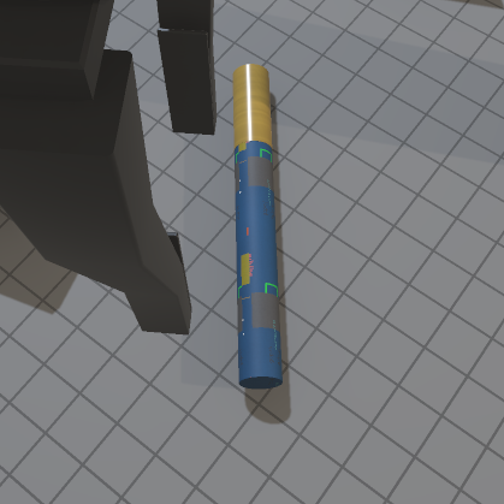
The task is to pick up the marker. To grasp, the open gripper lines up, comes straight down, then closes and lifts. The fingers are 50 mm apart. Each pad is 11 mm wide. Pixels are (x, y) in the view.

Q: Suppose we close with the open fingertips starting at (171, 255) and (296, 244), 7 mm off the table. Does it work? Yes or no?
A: Yes
